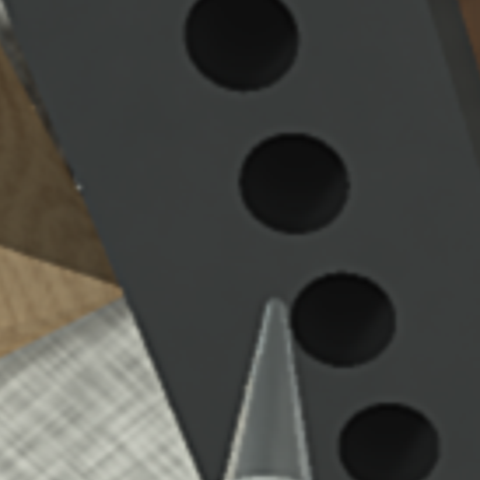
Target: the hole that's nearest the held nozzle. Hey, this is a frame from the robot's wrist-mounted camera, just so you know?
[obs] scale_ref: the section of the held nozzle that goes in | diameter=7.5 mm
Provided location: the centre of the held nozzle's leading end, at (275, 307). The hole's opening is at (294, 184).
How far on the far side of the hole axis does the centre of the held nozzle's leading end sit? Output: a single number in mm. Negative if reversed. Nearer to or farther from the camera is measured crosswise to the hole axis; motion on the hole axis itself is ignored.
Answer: -2

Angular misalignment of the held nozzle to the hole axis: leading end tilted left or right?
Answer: Left

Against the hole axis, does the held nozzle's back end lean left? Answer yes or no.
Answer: No

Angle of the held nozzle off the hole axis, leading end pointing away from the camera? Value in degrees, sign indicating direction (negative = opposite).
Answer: +1

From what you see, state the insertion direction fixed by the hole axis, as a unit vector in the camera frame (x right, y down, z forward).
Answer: [-0.12, -0.44, 0.89]

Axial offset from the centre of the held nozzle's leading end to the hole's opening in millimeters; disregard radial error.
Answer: 36 mm

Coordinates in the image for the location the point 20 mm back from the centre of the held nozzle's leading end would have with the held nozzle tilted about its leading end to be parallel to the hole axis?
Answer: (261, 411)

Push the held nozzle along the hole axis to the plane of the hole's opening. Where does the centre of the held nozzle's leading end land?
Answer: (295, 165)
